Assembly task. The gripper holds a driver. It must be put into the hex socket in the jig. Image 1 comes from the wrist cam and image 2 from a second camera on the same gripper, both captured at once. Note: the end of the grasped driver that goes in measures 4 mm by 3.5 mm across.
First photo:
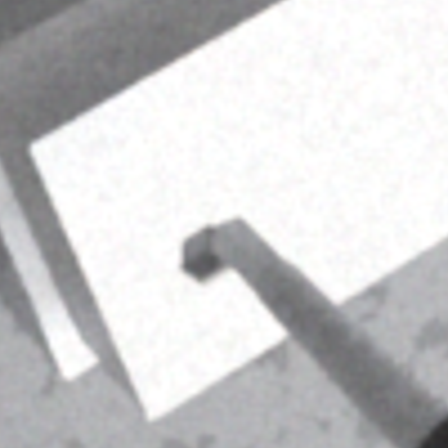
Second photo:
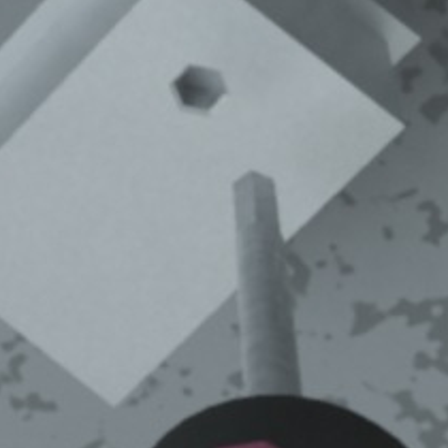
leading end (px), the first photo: x=231, y=237
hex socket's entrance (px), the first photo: x=206, y=254
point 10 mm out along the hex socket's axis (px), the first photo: x=254, y=293
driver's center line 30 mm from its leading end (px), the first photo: x=393, y=399
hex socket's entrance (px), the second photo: x=199, y=90
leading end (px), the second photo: x=254, y=190
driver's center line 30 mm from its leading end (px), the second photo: x=271, y=374
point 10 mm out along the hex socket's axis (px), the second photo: x=200, y=142
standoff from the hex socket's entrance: 11.6 mm
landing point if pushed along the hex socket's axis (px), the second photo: x=251, y=127
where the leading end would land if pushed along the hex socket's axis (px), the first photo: x=177, y=195
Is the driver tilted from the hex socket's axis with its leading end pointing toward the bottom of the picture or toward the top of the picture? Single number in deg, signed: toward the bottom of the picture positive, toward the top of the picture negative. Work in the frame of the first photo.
-3
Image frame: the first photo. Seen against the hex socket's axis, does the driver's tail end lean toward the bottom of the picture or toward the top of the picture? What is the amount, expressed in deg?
down, 3°
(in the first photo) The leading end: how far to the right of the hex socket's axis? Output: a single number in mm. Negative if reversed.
-2.6
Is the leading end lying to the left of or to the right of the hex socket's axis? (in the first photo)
left
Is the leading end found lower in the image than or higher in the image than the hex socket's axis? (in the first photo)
higher
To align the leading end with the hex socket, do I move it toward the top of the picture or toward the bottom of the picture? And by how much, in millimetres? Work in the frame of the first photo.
down, 5.1 mm
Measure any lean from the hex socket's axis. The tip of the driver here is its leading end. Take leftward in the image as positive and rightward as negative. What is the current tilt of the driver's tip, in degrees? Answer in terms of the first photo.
-2°
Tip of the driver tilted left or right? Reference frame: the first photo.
Right
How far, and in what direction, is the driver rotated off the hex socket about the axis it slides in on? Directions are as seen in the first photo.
12 degrees clockwise
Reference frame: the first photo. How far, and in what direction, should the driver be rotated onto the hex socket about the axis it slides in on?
12 degrees counterclockwise
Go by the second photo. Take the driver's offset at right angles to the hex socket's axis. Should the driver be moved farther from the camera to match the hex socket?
No
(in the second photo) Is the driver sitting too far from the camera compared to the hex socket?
Yes
